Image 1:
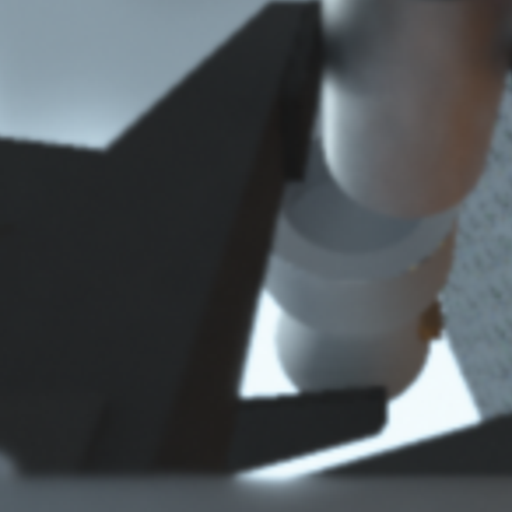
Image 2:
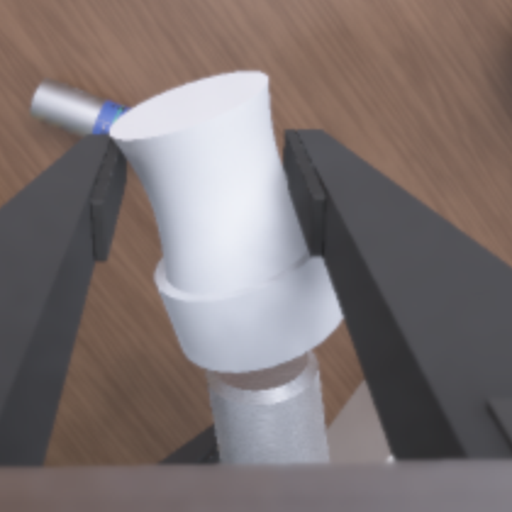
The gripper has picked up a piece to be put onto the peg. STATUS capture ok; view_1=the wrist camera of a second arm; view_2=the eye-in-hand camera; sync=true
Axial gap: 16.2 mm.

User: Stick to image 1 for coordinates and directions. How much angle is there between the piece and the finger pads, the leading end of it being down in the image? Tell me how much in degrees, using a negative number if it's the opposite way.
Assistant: -17
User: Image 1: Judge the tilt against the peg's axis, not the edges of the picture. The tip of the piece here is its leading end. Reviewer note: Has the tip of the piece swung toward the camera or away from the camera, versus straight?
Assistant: The tip has swung 10° away from the camera.
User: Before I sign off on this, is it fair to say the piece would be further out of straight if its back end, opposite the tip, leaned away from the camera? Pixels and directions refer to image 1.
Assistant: No
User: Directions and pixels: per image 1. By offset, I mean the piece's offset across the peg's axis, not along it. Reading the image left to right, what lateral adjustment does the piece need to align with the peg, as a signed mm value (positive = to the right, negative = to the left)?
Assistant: +8 mm
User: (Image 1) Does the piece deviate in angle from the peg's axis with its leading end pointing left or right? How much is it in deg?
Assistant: 1° left
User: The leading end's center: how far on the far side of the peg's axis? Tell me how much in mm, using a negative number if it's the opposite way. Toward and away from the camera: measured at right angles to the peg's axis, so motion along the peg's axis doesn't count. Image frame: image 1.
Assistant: +1
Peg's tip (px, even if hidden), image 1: [406, 149]
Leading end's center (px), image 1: [354, 188]
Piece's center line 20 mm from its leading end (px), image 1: [353, 255]
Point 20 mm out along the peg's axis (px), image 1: [400, 205]
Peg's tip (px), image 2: [260, 360]
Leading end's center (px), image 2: [262, 315]
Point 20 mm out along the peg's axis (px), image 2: [249, 281]
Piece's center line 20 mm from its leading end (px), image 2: [233, 232]
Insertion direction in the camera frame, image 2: [0.15, 0.95, 0.29]
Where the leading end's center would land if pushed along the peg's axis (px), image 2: [271, 380]
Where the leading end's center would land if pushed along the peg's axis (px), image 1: [355, 142]
